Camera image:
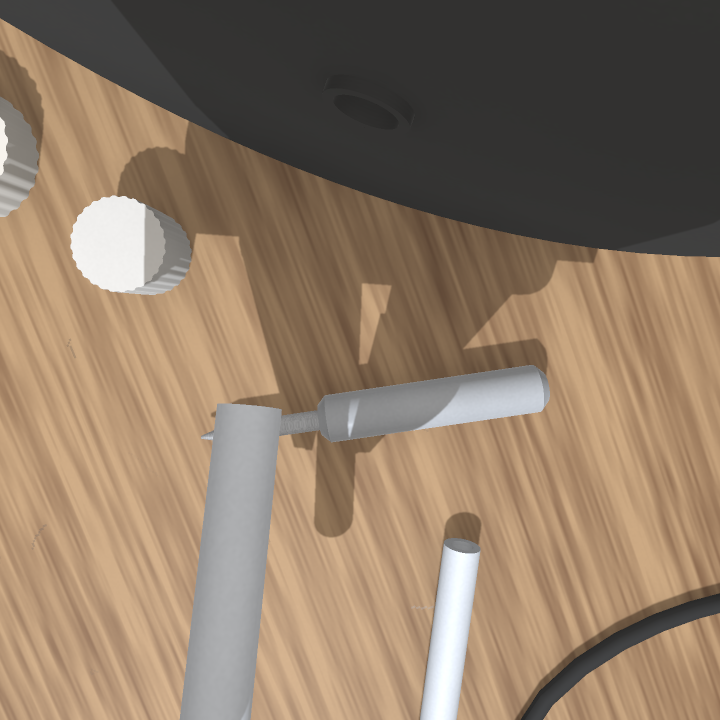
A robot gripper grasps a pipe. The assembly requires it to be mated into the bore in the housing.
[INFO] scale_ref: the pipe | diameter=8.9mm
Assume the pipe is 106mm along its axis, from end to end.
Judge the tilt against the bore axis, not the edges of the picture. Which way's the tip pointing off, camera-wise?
Away from the camera.
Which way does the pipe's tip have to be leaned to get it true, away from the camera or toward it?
Toward
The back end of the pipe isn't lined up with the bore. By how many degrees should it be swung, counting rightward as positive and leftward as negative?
-13°
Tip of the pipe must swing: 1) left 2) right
2
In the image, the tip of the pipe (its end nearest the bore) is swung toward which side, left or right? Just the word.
left
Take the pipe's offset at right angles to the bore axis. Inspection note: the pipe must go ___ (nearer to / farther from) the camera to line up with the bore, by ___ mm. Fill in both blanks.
Nearer to, 1.1 mm
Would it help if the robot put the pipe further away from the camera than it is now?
No
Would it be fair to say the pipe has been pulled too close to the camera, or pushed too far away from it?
pushed
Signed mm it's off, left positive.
1.8 mm
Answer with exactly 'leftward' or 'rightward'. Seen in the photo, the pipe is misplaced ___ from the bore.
leftward
